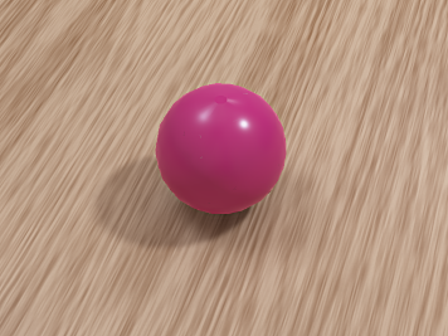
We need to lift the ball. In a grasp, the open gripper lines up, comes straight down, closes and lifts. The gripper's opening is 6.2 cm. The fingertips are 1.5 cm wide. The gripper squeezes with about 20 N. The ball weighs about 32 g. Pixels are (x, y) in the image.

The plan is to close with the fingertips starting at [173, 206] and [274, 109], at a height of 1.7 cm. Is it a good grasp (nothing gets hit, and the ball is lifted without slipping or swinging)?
Yes.
